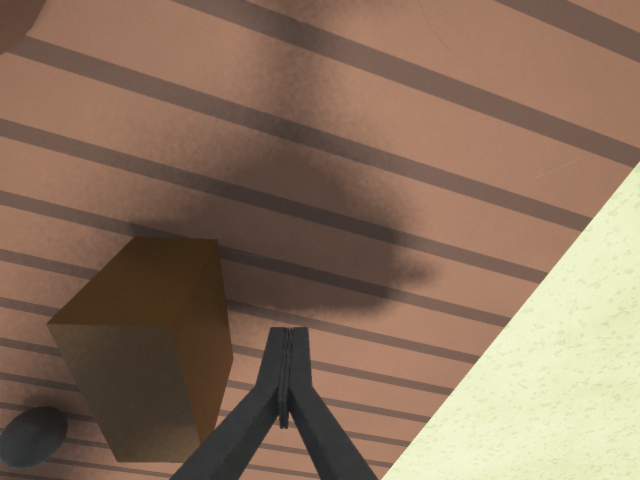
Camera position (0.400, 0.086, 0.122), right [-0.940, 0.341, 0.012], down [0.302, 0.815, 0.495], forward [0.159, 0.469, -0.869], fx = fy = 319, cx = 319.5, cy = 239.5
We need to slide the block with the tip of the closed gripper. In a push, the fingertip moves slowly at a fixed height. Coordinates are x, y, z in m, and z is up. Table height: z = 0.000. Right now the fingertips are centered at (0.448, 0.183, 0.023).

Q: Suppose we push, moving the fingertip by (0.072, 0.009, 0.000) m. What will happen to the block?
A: It slides, and turns clockwise by about 45° (seen from above).

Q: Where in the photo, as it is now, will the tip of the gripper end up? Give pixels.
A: (158, 390)

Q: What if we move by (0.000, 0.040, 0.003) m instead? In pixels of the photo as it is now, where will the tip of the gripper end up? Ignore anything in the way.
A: (321, 401)

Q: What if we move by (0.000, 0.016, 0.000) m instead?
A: (303, 364)
